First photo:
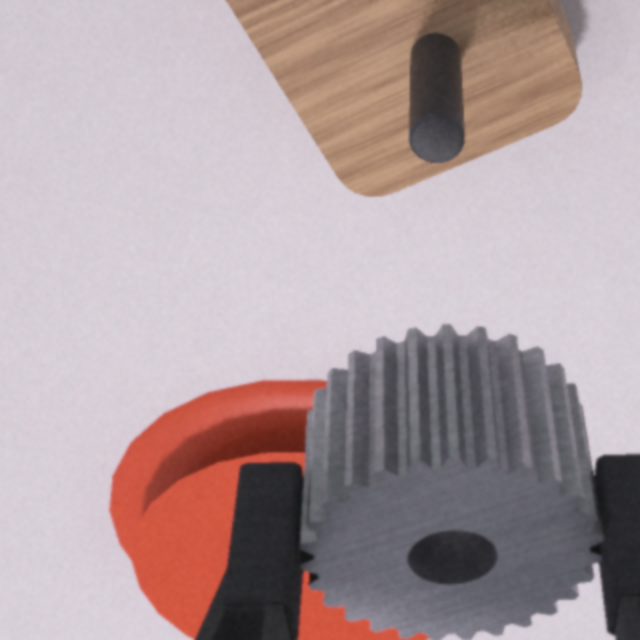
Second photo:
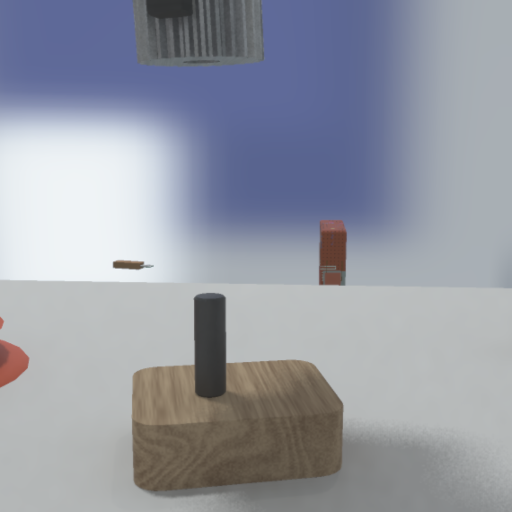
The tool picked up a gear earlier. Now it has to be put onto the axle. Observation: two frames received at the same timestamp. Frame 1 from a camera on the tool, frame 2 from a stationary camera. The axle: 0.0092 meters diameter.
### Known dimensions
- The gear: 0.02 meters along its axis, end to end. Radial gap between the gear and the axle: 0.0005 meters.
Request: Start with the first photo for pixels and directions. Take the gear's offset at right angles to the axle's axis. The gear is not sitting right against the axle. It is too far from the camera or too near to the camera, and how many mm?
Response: Too far from the camera, by 1.7 mm.

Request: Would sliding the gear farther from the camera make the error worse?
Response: Yes

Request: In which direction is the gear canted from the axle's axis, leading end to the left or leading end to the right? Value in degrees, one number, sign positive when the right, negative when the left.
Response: -1

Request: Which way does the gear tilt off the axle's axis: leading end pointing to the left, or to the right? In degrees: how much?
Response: left, 1 degree

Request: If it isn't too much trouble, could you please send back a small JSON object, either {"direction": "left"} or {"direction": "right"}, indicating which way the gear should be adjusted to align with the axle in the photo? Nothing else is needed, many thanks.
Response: {"direction": "left"}

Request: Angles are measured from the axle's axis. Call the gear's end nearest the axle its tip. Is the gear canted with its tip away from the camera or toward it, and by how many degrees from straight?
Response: Tip toward the camera, 3°

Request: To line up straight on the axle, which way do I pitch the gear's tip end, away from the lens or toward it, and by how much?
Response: Away from the lens, 3°
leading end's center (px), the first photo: (445, 427)
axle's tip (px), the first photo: (436, 140)
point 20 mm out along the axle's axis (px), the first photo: (437, 209)
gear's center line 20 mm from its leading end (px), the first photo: (452, 556)
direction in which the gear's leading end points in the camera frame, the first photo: [-0.05, -0.73, 0.68]
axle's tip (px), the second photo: (209, 295)
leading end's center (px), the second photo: (201, 61)
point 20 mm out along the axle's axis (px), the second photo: (209, 226)
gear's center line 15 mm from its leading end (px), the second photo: (198, 4)
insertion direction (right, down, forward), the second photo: [-0.02, 0.98, 0.18]
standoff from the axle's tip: 65.3 mm
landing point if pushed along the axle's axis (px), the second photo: (203, 295)
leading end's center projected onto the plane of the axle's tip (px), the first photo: (440, 149)
